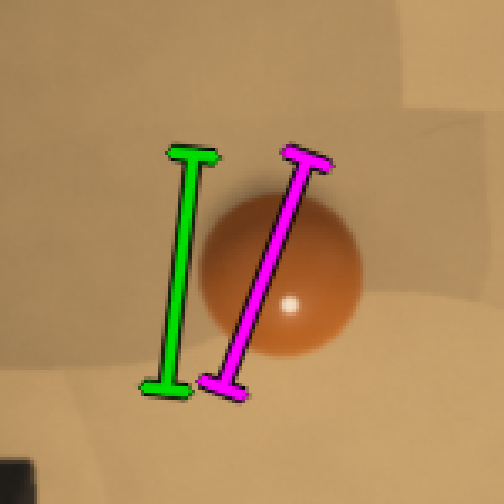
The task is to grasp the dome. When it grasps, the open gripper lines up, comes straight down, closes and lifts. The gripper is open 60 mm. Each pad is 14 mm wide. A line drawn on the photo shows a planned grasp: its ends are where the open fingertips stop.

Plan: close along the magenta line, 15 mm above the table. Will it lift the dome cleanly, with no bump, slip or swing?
No.
